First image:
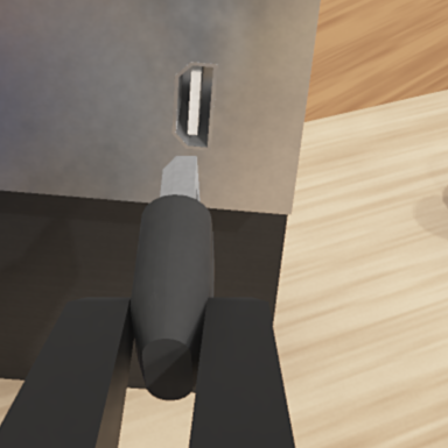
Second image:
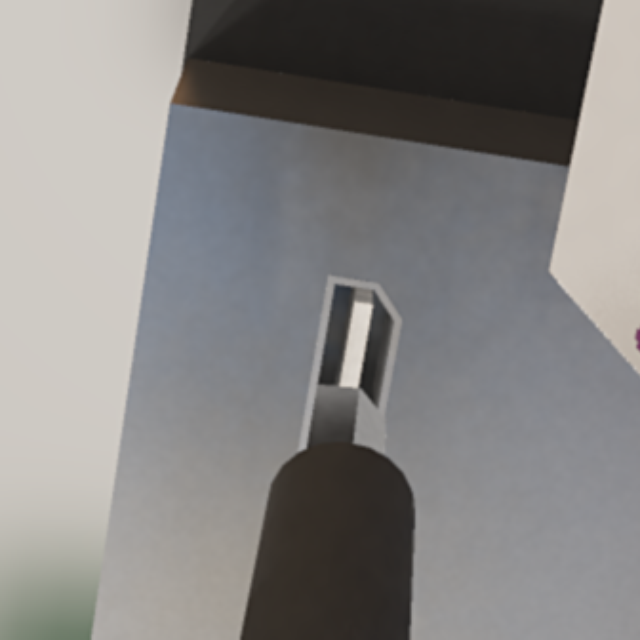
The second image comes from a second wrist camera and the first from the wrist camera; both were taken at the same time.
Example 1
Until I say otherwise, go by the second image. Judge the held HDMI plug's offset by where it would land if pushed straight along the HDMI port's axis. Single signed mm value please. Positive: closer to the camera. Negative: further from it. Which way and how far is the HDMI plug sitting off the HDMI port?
1.8
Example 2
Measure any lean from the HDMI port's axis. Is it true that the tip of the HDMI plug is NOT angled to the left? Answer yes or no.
yes
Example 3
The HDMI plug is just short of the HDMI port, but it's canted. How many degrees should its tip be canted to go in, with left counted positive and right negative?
+2.2°
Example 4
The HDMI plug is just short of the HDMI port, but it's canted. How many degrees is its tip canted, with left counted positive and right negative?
-2.2°
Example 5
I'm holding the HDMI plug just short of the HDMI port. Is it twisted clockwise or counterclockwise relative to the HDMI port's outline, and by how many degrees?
Counterclockwise, 6.3 degrees.
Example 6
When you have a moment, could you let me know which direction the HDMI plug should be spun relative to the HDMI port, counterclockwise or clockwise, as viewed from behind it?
Clockwise
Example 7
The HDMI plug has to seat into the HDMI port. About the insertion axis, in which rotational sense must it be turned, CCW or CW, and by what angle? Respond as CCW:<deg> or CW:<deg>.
CW:6.3
